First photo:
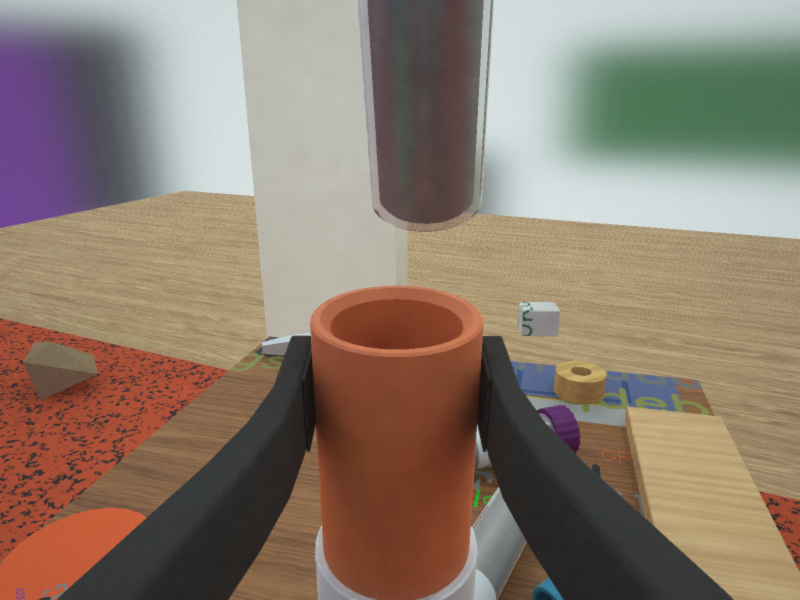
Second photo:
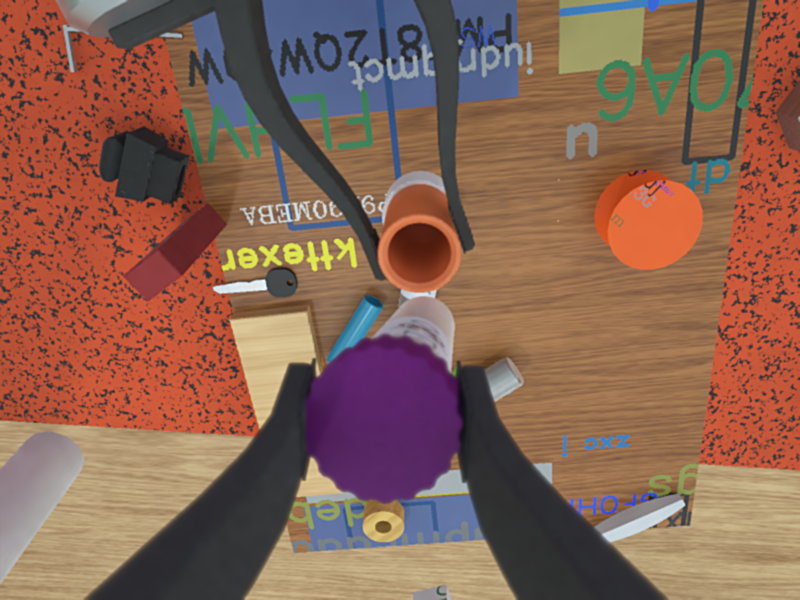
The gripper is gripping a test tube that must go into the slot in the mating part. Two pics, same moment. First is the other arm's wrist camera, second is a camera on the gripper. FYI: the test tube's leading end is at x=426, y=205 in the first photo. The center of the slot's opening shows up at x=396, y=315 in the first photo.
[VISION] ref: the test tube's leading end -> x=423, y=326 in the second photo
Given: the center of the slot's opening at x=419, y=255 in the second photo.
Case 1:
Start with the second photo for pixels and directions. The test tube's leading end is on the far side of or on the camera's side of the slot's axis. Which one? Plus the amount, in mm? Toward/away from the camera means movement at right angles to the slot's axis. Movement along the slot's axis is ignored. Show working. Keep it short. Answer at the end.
The second photo: leading end at x=423, y=326, slot at x=419, y=255
The first photo: leading end at x=426, y=205, slot at x=396, y=315
Let g be the gap along the axis, d the offset away from the second photo's camera, and s the offset to the right in the second photo
s ≈ 1.6 mm
In the second photo it looks 23.0 mm out along the axis: 0.32 g + 0.95 d - 0.01 s = 23.0
In the first photo it looks 20.1 mm out along the axis: 0.92 g + 0.37 d + 0.14 s = 20.1
Solving: g = 13.7 mm, d = 19.6 mm
So: Far side, 19.6 mm

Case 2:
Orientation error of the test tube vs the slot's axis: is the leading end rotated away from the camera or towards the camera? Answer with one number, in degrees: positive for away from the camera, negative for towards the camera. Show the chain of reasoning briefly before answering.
Leading end at x=423, y=326
50 mm back along its center line: x=410, y=356
If it were straight, that would be at x=424, y=413
The difference has a component of 51.6 px towards the camera
At about 3.52 px/mm, that's 51.6 / 3.52 = 14.7 mm
Its rear end leans asin(14.7 / 50) = 17° that way, so its leading end points away from the camera
So: 17

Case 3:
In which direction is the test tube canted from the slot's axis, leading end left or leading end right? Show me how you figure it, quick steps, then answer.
Leading end at x=423, y=326
50 mm back along its center line: x=410, y=356
If it were straight, that would be at x=424, y=413
The difference has a component of 13.9 px left
At about 4.08 px/mm, that's 13.9 / 4.08 = 3.4 mm
Its rear end leans asin(3.4 / 50) = 4° that way, so its leading end points right
So: Right
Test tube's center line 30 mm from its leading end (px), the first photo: x=425, y=31
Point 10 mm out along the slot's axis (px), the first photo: x=396, y=255
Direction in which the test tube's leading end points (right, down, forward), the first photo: [0.03, 0.77, 0.63]
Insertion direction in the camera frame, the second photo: [0.03, -0.39, 0.92]
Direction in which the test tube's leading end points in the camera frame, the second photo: [0.10, -0.11, 0.99]
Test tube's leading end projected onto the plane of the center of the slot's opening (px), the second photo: x=423, y=309
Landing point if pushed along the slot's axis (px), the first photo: x=424, y=275

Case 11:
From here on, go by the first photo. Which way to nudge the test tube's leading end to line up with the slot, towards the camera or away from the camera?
Towards

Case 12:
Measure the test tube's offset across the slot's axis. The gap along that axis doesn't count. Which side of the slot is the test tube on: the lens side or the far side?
the far side
